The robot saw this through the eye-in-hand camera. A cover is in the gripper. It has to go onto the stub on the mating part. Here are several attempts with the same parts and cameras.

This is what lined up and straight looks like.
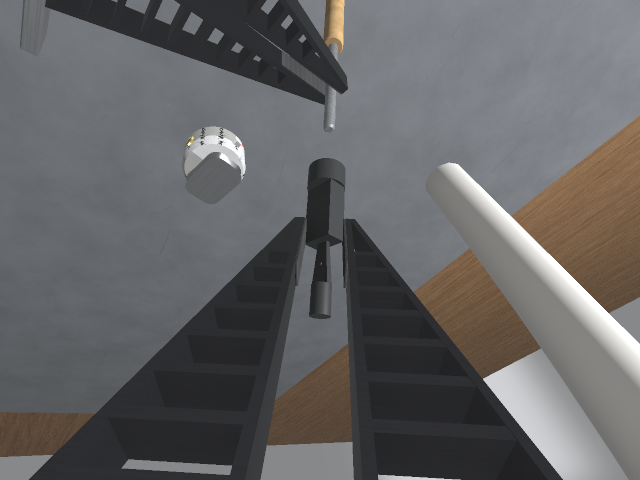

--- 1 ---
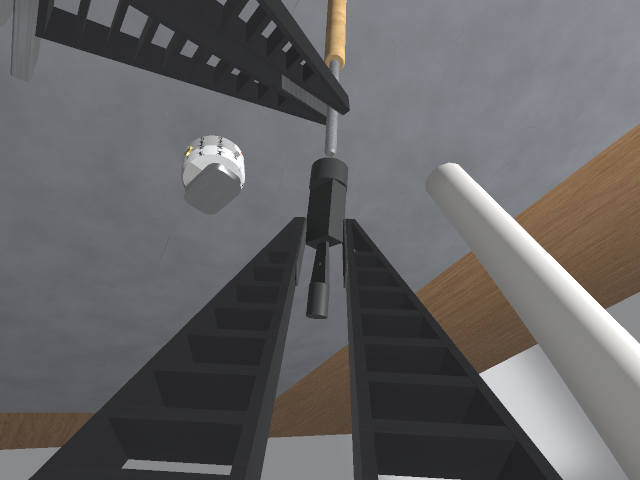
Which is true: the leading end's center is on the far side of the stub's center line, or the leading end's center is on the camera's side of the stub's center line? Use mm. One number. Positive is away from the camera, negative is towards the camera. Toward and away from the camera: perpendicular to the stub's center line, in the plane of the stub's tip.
-3.1

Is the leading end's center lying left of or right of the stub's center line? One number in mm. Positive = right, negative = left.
0.0

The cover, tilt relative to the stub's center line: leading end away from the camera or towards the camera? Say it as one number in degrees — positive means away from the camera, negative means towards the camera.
0

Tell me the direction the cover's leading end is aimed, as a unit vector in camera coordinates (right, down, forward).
[0.09, -0.90, 0.42]

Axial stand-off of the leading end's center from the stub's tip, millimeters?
11.0 mm

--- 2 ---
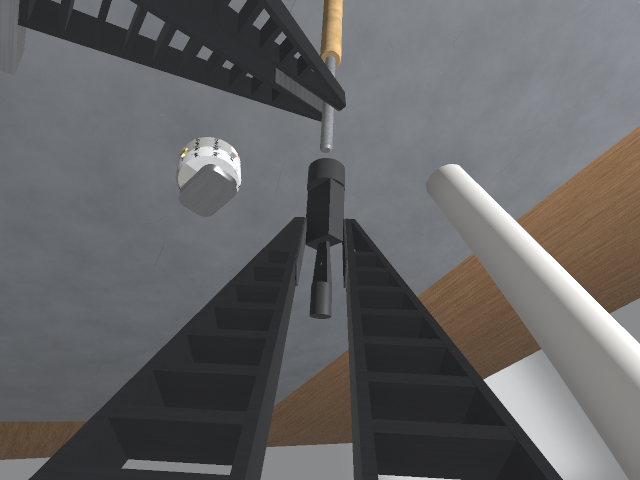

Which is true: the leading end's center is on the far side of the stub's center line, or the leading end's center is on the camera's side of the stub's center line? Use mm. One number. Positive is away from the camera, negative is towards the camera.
2.3

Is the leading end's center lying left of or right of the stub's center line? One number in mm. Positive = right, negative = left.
0.7

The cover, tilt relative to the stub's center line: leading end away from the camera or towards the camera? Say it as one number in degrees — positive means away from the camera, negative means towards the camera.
0

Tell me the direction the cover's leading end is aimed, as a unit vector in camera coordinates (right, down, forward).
[0.04, -0.89, 0.45]

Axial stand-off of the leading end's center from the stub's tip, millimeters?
9.3 mm

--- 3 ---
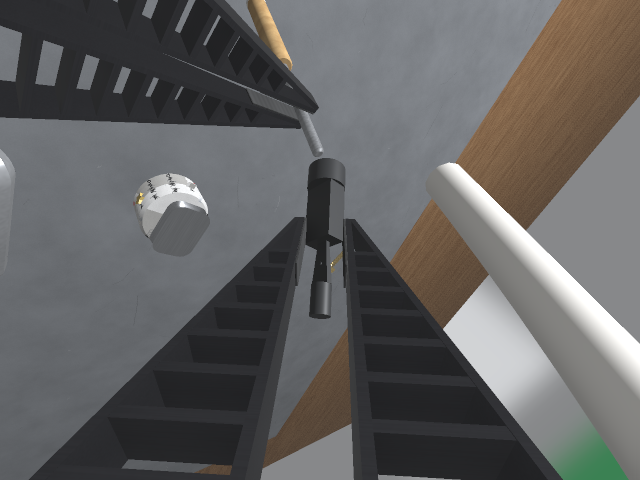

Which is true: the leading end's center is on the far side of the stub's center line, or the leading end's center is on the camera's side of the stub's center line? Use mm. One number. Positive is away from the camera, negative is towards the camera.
-2.3

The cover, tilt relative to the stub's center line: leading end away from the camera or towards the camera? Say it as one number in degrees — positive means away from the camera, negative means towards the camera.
7

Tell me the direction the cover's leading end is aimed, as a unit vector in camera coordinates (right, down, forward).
[0.05, -0.89, 0.45]

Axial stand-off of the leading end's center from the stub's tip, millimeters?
11.5 mm

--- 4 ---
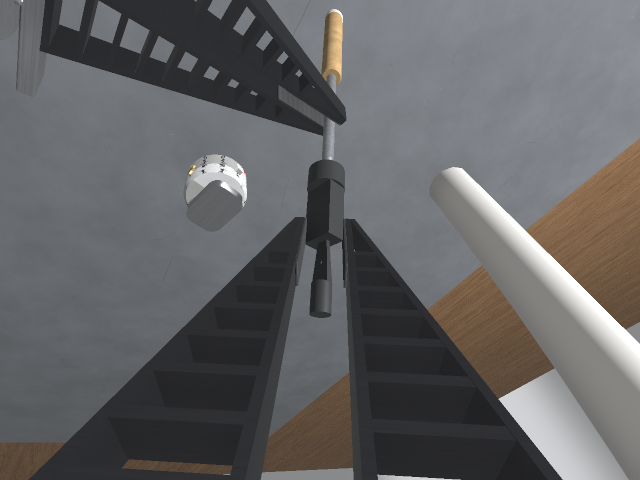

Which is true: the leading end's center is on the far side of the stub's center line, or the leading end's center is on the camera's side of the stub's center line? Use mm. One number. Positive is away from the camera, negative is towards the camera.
-2.0

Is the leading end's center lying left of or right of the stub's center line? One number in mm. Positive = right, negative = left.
-0.2

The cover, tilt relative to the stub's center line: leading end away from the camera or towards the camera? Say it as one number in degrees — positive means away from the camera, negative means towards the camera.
0

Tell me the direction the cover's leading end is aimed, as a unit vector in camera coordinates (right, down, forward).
[0.04, -0.87, 0.49]

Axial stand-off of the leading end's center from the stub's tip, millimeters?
7.8 mm

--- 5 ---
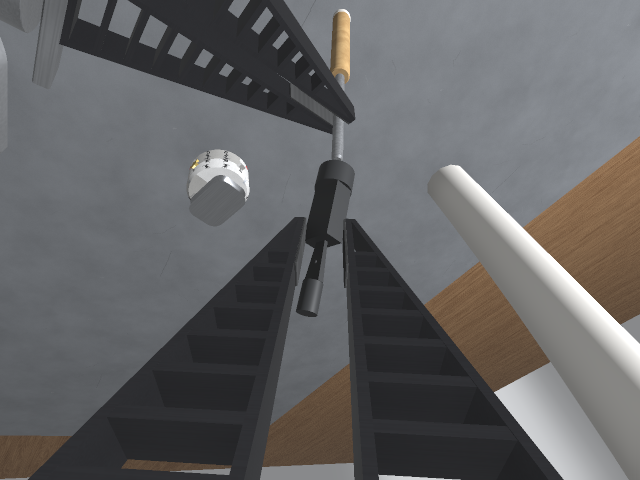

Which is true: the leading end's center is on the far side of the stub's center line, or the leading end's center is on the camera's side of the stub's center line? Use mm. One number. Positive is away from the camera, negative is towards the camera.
-4.9

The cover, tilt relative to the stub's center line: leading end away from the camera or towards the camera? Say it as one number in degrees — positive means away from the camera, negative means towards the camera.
0

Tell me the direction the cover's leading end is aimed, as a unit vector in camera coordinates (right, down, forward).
[0.19, -0.86, 0.47]

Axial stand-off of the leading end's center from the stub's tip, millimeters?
12.1 mm

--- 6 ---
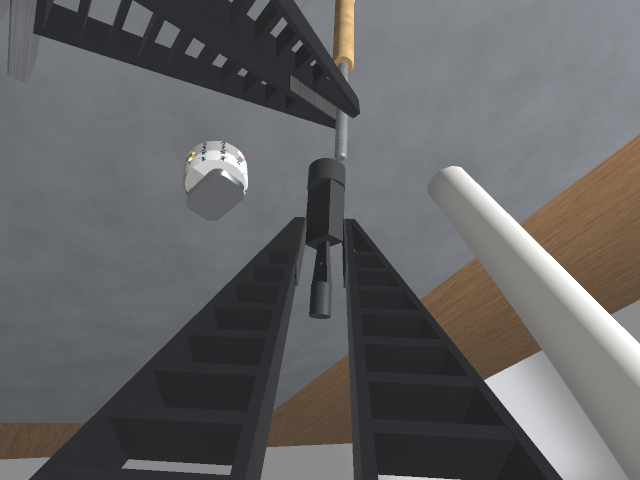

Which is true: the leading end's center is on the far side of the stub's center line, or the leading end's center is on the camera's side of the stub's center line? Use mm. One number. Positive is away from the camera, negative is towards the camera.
1.8

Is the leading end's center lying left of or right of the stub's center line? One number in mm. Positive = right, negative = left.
-5.9

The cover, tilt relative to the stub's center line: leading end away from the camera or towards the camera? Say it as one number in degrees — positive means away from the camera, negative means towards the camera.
0

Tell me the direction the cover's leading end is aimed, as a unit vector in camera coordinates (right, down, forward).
[0.05, -0.89, 0.45]

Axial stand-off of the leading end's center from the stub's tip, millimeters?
5.3 mm

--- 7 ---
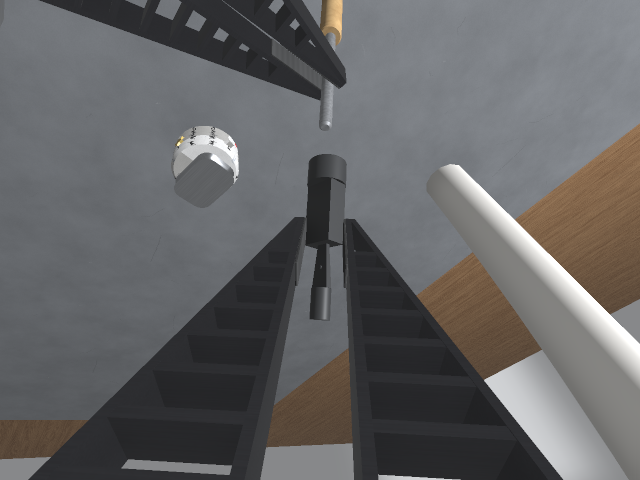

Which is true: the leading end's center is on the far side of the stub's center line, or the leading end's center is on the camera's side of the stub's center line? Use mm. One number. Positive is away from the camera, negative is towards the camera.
7.8

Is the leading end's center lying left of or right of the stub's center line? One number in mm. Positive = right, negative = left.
1.9

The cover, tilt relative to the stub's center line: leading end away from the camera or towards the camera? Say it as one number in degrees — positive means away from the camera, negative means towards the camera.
-10

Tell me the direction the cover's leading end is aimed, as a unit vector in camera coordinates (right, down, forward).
[0.05, -0.96, 0.28]

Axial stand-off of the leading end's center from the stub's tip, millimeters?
12.9 mm
